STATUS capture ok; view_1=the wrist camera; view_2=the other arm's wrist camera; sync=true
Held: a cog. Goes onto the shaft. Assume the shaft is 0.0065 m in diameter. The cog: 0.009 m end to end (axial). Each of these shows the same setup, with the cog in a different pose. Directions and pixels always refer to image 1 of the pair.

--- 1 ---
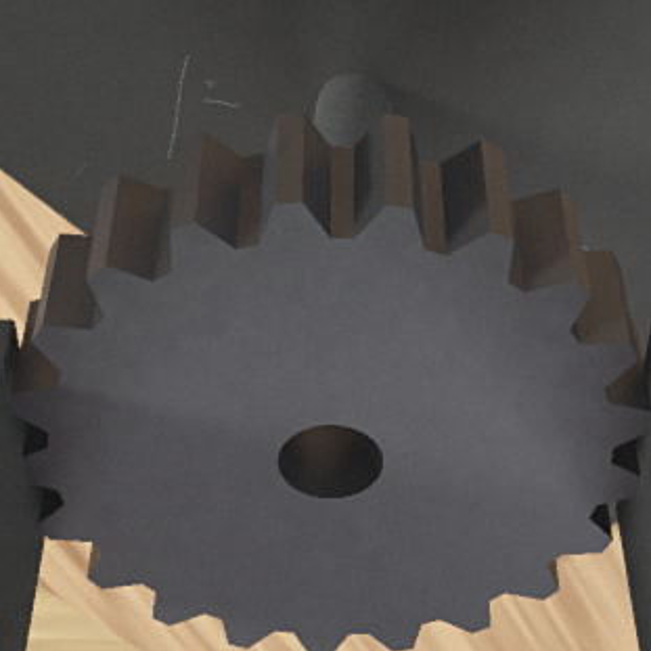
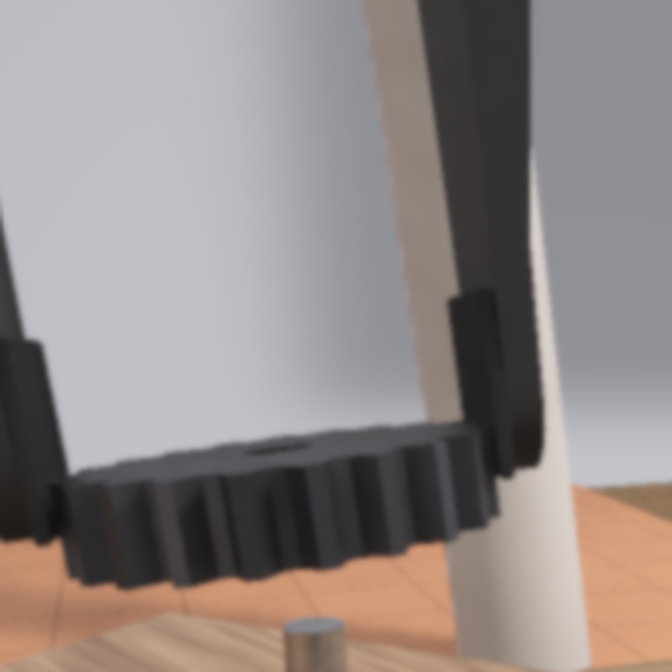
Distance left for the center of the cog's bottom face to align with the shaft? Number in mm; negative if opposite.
2
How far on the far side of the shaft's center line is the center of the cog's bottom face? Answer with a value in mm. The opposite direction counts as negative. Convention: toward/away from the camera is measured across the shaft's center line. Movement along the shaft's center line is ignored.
0
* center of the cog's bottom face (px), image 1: [330, 369]

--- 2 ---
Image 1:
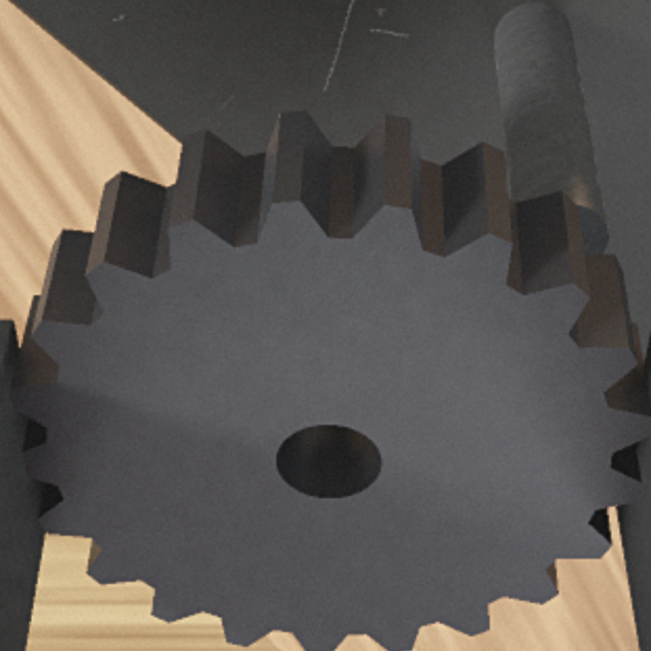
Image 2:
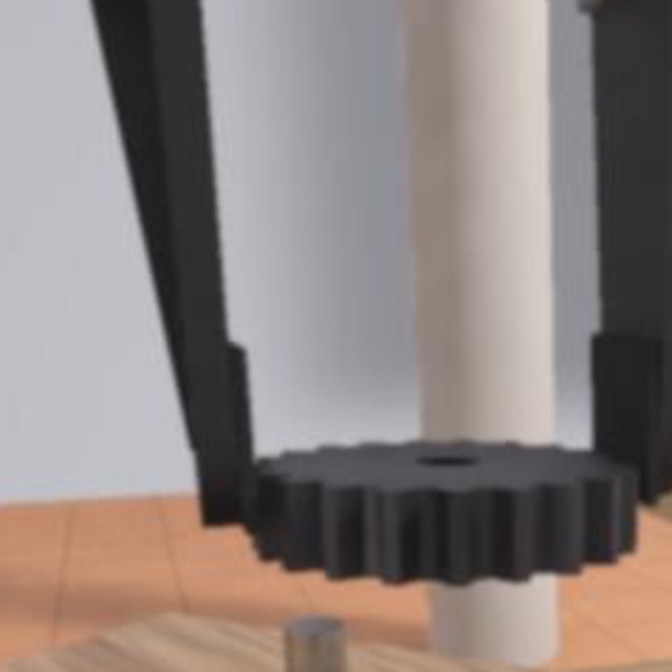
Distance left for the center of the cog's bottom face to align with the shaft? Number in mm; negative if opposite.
-17
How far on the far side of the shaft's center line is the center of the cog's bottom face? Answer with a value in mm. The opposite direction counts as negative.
5
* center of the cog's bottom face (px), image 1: [332, 369]

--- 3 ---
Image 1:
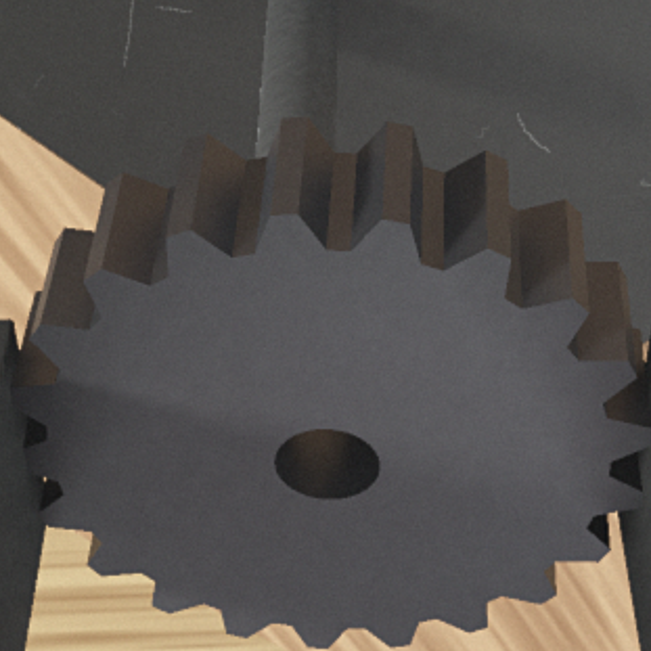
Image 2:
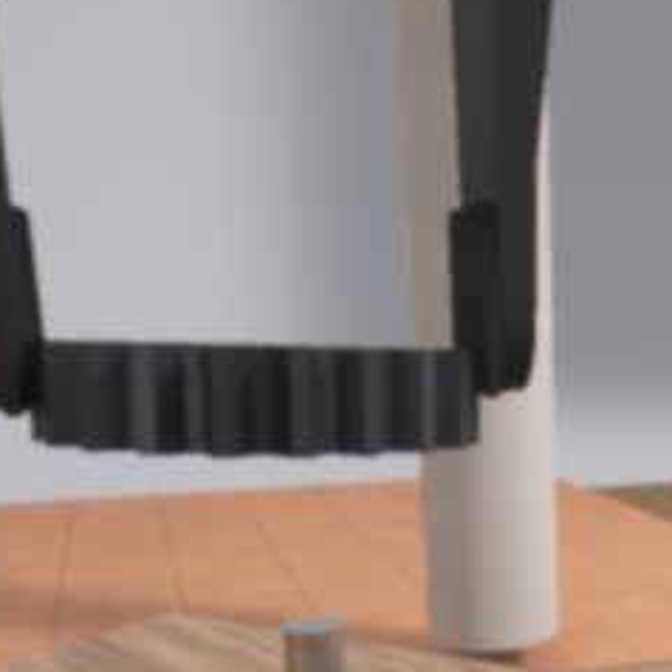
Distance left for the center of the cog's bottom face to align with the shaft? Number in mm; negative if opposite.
3
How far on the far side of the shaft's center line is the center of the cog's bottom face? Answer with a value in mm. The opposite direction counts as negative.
1
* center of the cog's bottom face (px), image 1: [334, 368]
